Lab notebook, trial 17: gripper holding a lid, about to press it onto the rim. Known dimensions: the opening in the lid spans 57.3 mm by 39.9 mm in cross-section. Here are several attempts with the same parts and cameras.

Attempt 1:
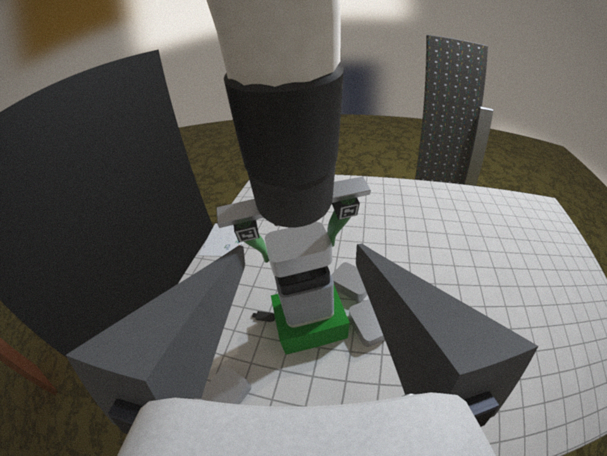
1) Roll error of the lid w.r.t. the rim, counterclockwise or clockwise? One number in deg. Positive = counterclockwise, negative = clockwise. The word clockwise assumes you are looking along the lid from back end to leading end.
0
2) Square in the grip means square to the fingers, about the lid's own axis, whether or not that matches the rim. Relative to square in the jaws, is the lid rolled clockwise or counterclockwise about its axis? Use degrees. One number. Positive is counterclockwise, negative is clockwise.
0
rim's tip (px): [301, 268]

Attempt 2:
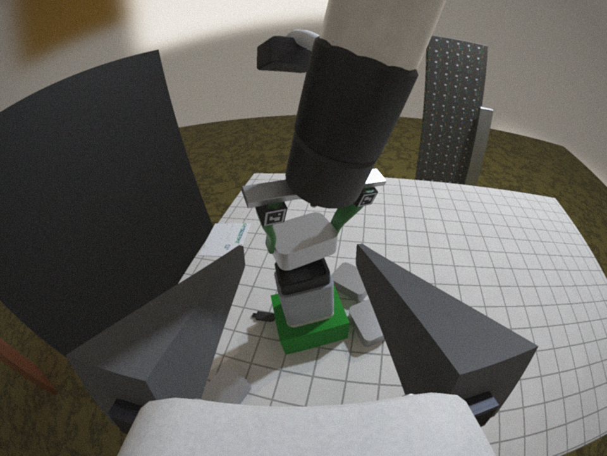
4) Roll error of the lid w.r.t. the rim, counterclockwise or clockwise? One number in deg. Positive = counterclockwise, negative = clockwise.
12
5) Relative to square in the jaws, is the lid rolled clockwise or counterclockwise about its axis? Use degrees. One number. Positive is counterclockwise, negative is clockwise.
0
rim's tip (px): [301, 268]

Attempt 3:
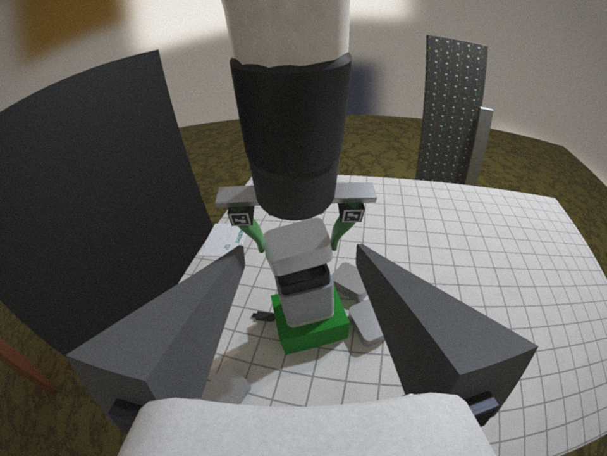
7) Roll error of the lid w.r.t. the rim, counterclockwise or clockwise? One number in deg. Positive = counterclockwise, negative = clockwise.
-3
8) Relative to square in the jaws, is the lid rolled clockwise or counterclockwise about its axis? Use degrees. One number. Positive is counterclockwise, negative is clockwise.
9
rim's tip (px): [301, 268]

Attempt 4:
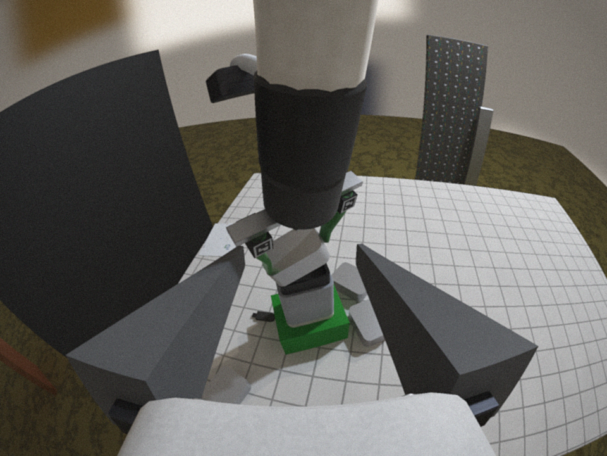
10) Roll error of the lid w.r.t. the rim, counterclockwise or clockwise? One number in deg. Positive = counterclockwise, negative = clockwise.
2
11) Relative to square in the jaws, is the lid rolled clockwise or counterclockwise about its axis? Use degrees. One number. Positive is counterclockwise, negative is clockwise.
-20
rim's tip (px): [301, 268]

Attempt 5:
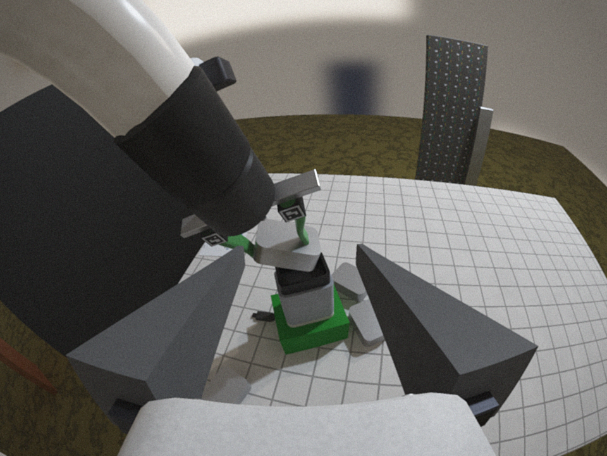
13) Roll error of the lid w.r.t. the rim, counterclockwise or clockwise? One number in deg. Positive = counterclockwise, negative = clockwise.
-10
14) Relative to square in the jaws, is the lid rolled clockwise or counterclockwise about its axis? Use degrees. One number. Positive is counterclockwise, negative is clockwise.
2
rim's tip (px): [301, 268]

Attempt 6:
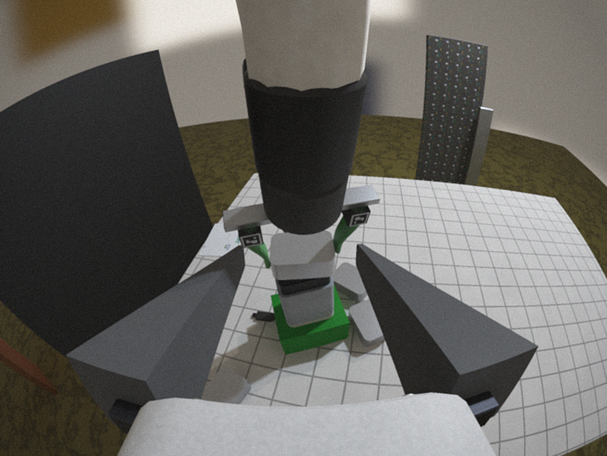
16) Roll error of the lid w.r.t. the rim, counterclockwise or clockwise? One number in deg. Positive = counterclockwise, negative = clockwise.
-11
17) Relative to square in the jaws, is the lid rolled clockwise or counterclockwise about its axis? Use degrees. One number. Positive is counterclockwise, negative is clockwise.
-11
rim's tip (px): [301, 268]

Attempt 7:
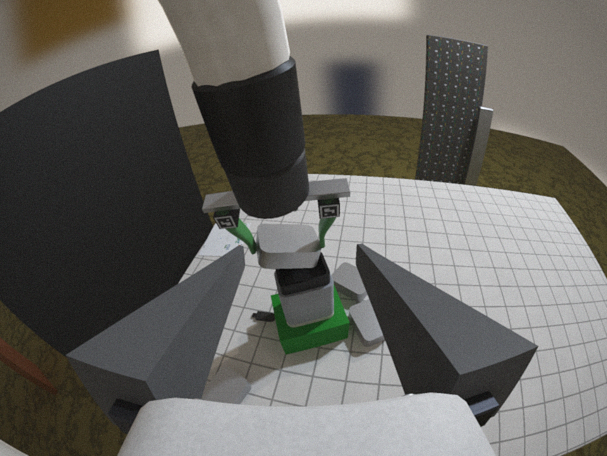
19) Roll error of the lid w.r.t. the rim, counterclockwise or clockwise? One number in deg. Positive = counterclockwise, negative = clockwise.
0
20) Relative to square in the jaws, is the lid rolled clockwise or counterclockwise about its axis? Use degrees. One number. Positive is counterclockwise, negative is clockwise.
12
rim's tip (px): [301, 268]

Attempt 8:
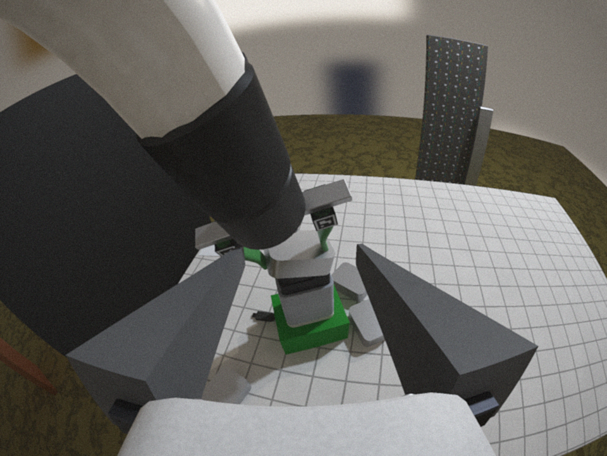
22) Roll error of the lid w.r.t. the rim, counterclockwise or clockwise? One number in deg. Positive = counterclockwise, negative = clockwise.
1
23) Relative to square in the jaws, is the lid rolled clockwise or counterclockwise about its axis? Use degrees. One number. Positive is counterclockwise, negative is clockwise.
9
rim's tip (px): [301, 268]
